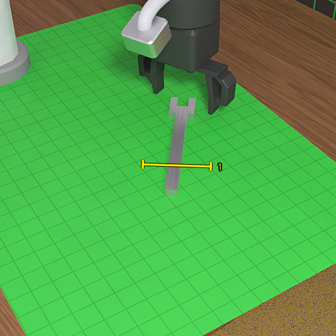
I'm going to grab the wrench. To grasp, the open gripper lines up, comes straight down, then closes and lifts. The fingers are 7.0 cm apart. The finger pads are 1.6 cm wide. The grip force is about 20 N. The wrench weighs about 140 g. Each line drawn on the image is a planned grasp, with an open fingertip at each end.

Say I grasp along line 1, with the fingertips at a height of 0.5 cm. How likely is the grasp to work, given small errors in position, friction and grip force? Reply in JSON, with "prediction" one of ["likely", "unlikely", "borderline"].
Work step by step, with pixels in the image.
Open fingertips: (142, 164) and (210, 166)
Way in: clear.
The fingers overlap it by 0.3 cm from their tips.
Width at the pads: 1.2 cm
Once gripped, the pads press on it head-on.
Weight: about 140 g
Center of mass: (178, 138), 4.6 cm horizontally from the middle of where it's gripped
The pads can hold that.
Answer: {"prediction": "likely"}
